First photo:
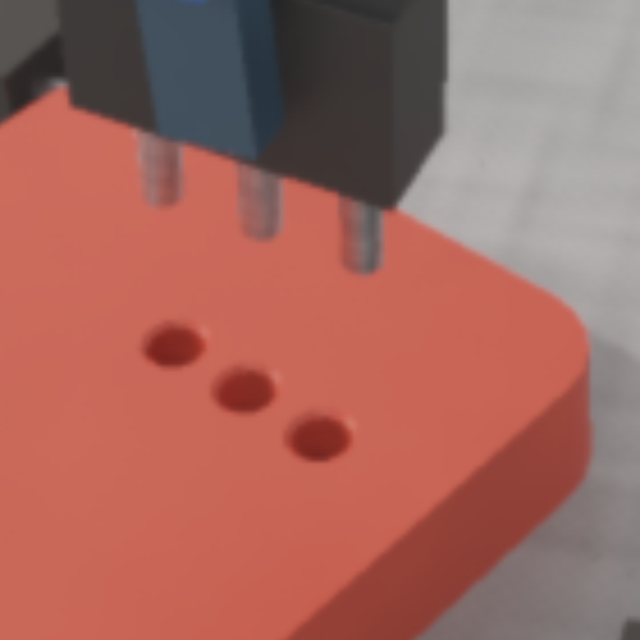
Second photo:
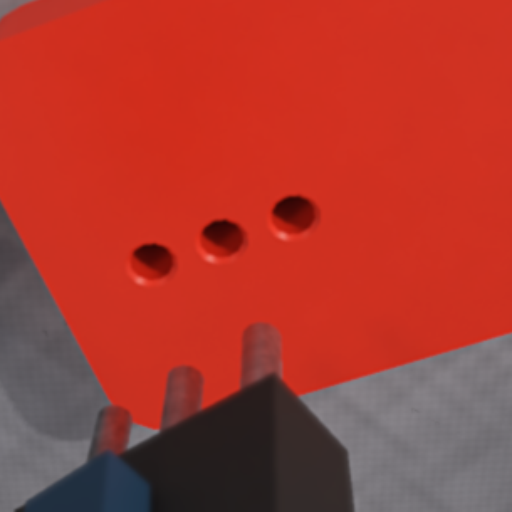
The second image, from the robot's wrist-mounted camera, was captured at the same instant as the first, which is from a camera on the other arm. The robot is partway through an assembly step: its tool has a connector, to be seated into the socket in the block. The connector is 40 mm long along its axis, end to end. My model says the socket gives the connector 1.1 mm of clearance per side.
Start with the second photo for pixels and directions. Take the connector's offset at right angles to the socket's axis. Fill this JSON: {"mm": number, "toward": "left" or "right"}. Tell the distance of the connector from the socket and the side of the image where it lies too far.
{"mm": 6.1, "toward": "left"}
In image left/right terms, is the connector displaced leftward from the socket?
Yes
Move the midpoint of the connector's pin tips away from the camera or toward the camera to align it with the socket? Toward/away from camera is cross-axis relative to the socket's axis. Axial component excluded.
toward
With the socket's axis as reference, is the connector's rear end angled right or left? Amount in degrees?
6° left
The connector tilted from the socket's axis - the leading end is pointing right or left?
right
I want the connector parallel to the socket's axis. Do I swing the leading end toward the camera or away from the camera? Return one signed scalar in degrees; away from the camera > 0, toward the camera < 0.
1
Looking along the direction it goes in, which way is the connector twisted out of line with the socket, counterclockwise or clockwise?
It's twisted 18° counterclockwise out of line.
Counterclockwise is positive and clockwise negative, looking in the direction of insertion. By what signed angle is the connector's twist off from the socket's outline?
+18°
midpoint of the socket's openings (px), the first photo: (246, 387)
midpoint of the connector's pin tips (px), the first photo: (261, 226)
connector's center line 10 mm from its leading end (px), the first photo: (258, 159)
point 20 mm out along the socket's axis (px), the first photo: (228, 260)
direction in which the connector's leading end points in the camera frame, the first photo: [-0.03, 0.73, 0.68]
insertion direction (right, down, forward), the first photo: [0.04, 0.78, 0.62]
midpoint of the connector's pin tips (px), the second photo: (185, 379)
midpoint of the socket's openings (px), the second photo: (221, 241)
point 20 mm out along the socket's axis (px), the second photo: (228, 321)
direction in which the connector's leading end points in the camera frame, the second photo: [0.09, -0.42, 0.90]
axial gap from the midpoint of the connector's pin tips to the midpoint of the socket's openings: 2.86 cm
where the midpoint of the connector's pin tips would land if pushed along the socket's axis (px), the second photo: (184, 254)
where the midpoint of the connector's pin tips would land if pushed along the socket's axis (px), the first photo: (286, 412)
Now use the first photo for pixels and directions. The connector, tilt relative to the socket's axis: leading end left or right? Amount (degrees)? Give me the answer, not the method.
3° left
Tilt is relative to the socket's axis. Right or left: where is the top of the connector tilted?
right
